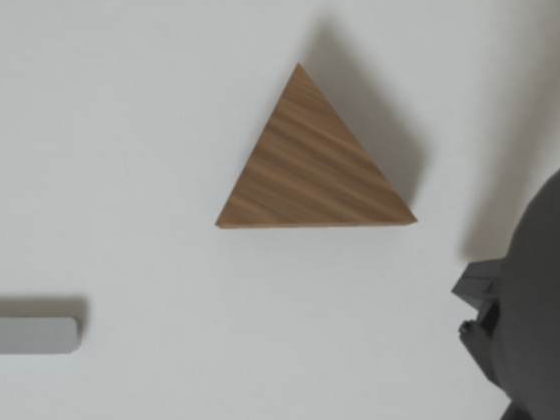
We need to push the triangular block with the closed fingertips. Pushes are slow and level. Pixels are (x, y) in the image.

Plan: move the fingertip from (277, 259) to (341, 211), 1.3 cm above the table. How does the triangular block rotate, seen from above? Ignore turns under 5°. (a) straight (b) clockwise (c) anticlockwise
c
